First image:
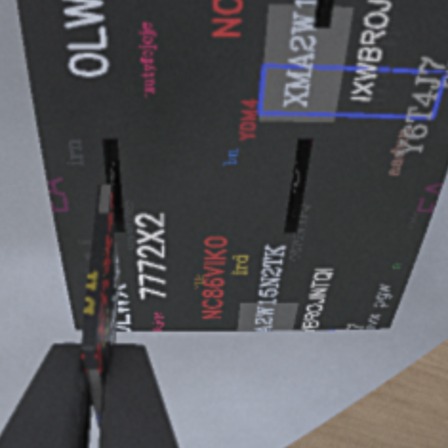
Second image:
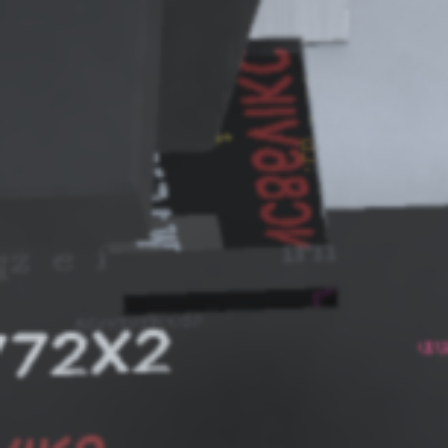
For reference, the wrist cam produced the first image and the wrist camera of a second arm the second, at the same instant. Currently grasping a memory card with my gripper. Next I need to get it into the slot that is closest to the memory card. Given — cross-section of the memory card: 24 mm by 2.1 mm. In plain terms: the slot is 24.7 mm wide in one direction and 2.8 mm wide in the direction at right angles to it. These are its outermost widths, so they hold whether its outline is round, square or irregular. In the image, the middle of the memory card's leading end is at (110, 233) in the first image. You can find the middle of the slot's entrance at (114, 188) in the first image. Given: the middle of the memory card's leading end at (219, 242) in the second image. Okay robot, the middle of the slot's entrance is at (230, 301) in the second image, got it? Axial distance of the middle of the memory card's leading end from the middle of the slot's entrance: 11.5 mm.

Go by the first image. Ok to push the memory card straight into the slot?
Yes. It's lined up and straight, so guide it straight in.
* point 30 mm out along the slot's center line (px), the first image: (102, 319)
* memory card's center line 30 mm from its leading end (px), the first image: (97, 381)
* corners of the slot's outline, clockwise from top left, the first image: (101, 137), (117, 137), (125, 233), (111, 233)
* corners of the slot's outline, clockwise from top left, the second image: (123, 294), (337, 286), (337, 307), (122, 315)
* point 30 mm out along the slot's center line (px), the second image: (195, 135)
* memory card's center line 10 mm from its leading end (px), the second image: (207, 186)
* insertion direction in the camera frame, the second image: [-0.01, 0.49, 0.87]
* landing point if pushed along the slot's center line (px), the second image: (231, 301)
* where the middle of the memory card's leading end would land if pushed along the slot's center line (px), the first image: (114, 187)
